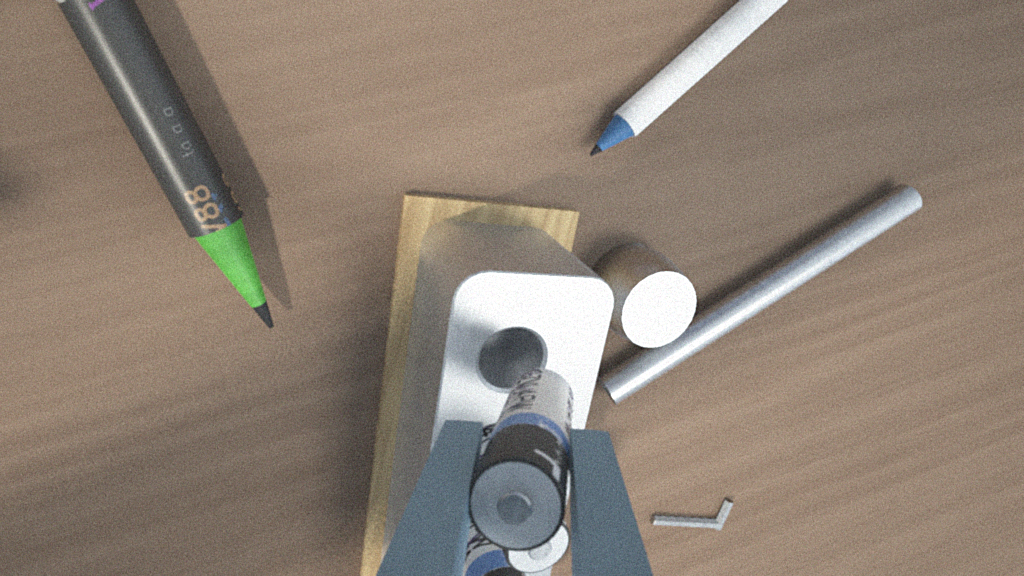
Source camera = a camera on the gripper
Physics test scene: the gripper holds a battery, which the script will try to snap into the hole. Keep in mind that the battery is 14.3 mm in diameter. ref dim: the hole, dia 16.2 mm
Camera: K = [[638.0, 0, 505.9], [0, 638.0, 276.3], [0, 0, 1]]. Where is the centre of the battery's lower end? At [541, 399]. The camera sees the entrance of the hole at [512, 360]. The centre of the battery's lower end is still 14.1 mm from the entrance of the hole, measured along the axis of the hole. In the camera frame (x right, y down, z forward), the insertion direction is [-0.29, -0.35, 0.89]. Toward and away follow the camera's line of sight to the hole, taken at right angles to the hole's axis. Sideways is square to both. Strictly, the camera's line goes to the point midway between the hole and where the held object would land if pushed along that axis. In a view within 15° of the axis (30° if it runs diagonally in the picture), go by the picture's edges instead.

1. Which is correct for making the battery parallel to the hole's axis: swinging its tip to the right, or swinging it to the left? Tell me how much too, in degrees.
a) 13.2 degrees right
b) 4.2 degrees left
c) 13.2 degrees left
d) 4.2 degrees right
c
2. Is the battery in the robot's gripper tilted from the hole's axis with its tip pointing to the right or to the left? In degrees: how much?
Right, 13.2 degrees
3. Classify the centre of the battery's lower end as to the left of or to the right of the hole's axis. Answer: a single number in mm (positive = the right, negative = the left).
0.7
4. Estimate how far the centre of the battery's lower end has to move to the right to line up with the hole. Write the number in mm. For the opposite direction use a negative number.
-0.7
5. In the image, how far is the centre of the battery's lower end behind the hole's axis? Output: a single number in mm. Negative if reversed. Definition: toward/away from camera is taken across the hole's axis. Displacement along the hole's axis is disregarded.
3.3
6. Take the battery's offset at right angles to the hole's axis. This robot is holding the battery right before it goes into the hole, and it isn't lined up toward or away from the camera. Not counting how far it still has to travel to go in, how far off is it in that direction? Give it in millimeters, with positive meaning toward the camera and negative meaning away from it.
-3.3 mm
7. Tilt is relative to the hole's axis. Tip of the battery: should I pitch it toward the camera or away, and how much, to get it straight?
Toward, 25.5°
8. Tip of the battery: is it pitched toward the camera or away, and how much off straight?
Away, 25.5°
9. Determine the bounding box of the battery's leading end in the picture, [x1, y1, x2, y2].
[509, 367, 574, 430]
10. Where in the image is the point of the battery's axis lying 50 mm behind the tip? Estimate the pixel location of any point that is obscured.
[515, 505]
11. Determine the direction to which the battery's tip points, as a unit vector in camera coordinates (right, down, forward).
[0.13, -0.11, 0.99]
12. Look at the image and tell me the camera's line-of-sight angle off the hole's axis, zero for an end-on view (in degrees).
33.6 degrees
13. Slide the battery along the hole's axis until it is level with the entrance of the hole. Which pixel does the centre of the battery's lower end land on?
[521, 368]
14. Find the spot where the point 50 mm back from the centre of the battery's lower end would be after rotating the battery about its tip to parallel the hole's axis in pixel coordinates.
[655, 573]
